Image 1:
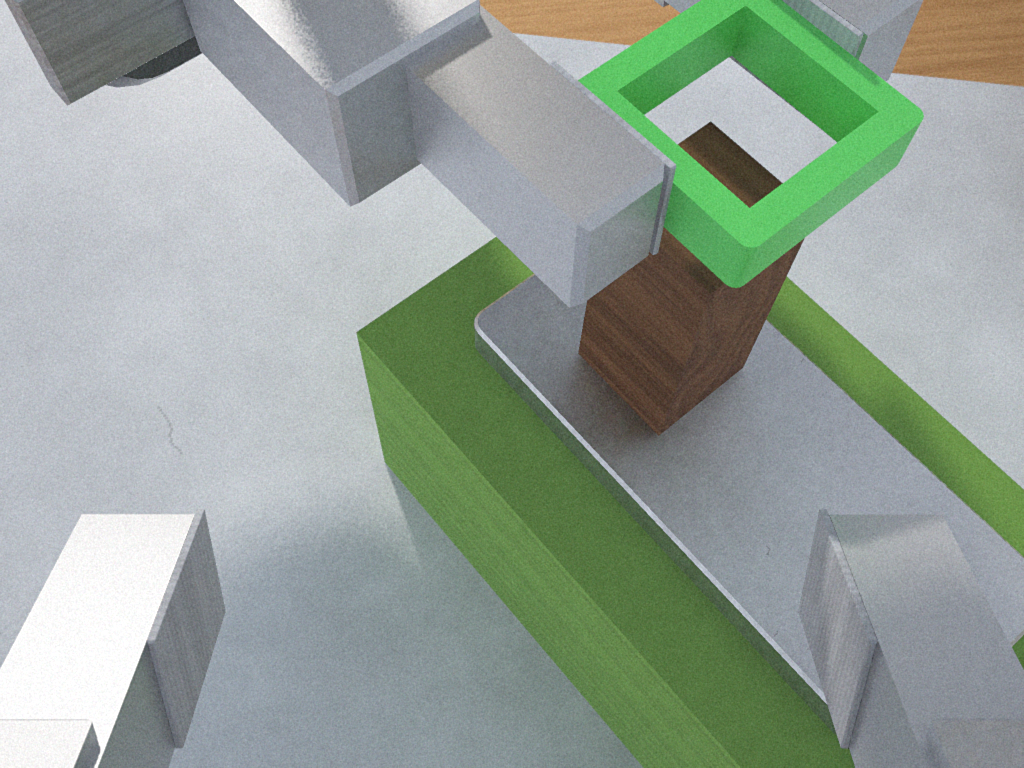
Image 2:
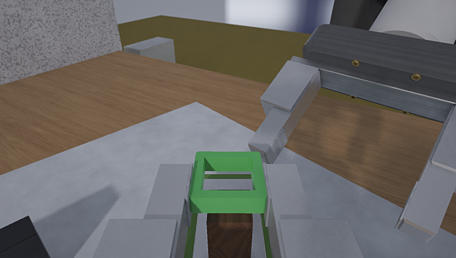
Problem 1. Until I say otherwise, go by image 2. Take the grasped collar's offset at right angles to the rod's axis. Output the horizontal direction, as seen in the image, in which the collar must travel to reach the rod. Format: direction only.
right
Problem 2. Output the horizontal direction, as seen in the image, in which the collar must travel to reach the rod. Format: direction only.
right
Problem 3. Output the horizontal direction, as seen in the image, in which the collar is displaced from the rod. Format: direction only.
left
